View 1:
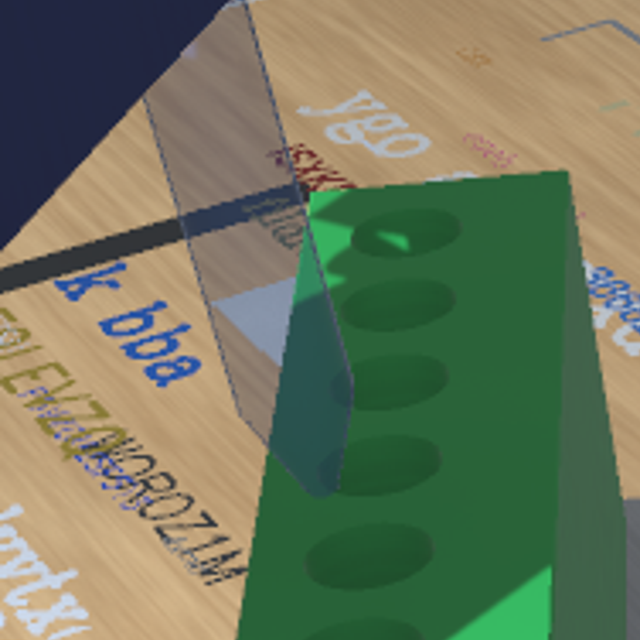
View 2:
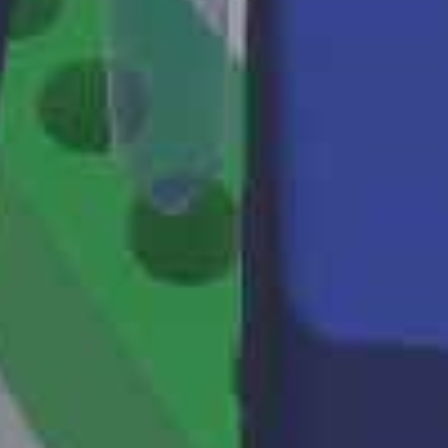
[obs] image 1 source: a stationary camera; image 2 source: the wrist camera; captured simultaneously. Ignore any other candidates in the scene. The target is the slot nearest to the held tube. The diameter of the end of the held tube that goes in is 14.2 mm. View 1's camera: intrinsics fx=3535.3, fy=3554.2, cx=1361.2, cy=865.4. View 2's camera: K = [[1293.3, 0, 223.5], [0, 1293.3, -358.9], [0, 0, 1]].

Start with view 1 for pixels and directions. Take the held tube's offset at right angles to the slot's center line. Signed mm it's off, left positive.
3.8 mm
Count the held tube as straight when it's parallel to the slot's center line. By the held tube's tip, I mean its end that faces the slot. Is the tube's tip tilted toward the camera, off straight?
Yes.
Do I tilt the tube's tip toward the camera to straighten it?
No.
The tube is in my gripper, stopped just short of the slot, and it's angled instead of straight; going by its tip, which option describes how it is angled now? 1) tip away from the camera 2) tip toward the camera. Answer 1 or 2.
2
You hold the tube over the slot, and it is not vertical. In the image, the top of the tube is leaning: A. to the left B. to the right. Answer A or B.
A
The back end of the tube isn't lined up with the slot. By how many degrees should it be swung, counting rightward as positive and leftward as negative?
+3.4°
